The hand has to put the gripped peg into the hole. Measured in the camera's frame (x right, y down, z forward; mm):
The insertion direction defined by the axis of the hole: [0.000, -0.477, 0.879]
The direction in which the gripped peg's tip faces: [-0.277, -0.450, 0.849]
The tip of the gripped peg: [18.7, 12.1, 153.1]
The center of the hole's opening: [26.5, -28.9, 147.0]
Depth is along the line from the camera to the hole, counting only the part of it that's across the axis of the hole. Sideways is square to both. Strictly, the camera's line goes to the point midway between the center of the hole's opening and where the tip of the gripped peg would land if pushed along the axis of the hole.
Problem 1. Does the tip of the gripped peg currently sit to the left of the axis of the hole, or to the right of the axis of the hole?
left
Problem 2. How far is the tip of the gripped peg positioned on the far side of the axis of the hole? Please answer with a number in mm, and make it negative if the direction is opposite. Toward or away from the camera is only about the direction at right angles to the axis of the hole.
34.1
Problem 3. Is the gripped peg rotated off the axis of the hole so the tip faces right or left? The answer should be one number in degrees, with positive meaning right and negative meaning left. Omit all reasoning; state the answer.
-15
